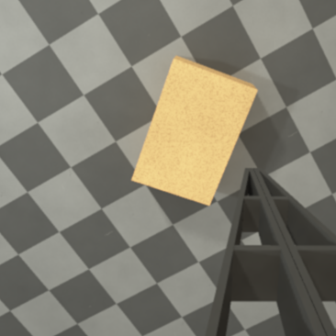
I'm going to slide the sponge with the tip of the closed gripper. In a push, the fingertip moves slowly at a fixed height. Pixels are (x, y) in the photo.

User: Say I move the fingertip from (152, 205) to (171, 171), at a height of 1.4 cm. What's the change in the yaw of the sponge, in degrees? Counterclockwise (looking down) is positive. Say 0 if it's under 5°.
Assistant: 0
